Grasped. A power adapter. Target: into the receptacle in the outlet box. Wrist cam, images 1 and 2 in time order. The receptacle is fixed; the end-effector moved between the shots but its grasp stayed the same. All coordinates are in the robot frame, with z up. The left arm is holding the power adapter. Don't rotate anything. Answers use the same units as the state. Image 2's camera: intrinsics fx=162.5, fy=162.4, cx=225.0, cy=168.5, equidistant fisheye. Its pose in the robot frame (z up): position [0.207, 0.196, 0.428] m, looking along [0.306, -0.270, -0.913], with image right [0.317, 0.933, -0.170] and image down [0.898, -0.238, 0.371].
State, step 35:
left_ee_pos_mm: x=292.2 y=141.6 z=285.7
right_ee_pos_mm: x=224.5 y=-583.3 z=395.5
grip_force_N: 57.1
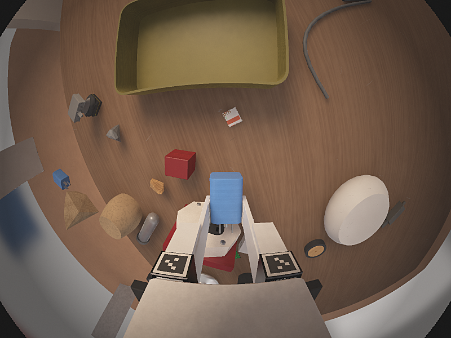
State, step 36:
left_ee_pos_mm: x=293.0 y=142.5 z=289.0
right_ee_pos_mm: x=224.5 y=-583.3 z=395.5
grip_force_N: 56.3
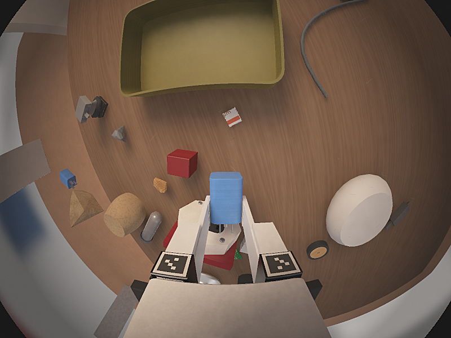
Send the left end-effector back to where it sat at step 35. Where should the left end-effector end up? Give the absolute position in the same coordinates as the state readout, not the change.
x=292.2 y=141.6 z=285.7
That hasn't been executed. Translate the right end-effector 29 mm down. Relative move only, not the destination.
x=0.0 y=0.0 z=-29.0
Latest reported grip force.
56.3 N
